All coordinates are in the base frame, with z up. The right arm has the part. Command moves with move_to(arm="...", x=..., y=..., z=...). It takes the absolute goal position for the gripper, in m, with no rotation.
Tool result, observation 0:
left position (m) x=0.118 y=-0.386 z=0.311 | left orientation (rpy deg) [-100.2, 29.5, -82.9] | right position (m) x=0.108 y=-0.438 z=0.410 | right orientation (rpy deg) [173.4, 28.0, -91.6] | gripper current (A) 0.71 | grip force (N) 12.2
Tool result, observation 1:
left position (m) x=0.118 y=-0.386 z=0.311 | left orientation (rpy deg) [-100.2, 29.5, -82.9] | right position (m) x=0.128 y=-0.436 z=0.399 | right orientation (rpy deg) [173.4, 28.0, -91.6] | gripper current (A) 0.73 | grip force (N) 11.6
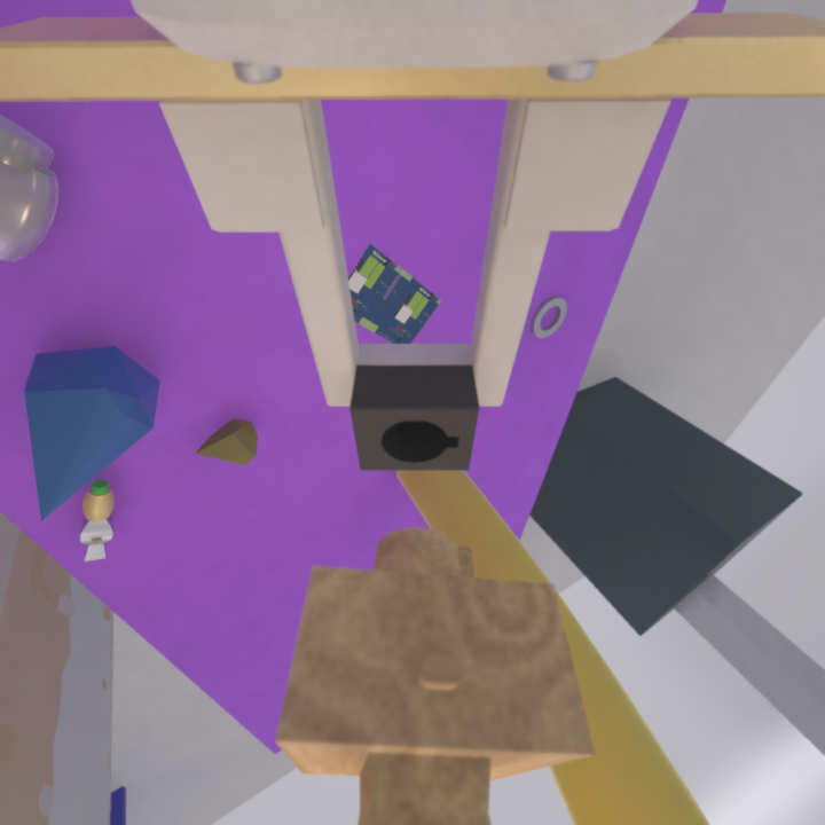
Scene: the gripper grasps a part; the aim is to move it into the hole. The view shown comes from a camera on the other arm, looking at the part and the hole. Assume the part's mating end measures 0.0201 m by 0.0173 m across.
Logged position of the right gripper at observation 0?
x=0.108 y=-0.438 z=0.410
